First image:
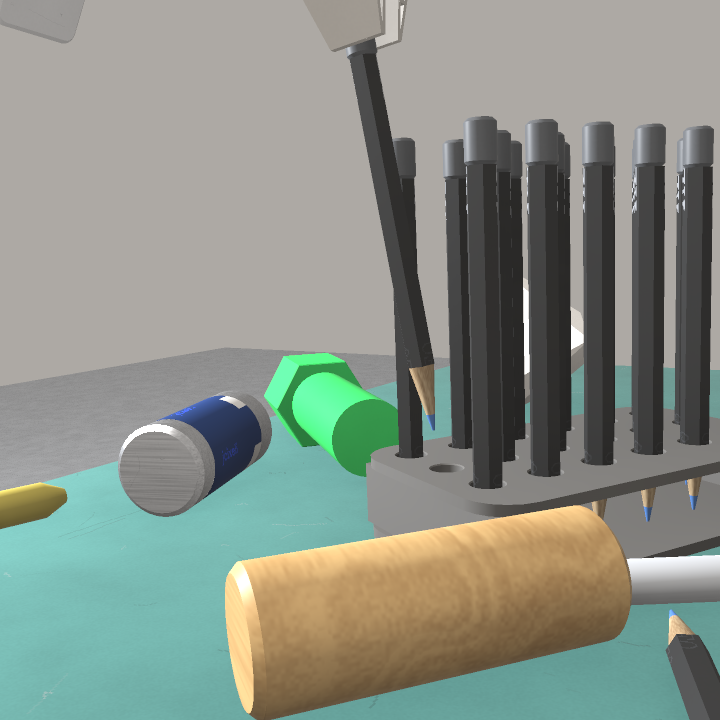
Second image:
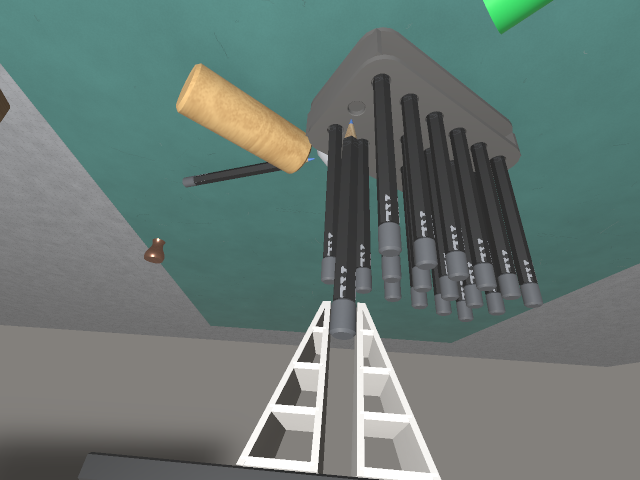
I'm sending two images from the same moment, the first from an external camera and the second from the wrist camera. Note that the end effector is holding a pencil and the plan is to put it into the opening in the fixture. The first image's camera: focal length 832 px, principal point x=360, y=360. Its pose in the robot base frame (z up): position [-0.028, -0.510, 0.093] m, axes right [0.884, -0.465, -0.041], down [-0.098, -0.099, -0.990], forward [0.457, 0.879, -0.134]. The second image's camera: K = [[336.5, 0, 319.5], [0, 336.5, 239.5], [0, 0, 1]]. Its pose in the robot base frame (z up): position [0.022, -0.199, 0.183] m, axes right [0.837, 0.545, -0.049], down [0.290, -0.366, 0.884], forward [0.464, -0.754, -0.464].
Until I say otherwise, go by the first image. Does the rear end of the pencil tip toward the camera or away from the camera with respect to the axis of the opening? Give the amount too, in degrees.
Away, 2°
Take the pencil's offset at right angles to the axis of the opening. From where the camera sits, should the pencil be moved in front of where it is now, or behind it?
behind
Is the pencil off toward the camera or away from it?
toward
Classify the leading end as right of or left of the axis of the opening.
Left
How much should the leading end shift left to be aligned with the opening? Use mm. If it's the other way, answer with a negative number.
-3.6
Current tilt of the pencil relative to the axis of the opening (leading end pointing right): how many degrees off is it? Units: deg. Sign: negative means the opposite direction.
9
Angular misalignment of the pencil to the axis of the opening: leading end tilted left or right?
Right
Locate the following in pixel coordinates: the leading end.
x=433, y=430
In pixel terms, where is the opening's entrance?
x=446, y=467
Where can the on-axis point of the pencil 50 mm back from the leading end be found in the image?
x=402, y=264
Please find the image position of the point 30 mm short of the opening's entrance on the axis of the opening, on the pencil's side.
x=443, y=369
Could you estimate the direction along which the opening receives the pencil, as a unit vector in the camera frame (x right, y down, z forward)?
[0.04, 0.99, 0.13]
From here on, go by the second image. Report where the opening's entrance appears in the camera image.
x=356, y=108
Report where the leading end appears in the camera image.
x=351, y=120
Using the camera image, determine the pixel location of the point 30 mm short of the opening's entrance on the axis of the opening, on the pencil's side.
x=356, y=148
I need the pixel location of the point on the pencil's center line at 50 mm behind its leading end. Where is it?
x=348, y=183
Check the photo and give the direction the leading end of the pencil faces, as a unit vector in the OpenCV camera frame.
[0.08, -0.80, 0.60]
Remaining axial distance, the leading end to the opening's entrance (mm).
12.1 mm
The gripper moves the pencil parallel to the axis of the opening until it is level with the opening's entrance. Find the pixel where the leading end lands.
x=351, y=104
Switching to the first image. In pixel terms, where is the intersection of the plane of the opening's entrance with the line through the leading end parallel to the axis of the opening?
x=434, y=469
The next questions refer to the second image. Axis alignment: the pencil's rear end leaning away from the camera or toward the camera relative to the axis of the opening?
Toward
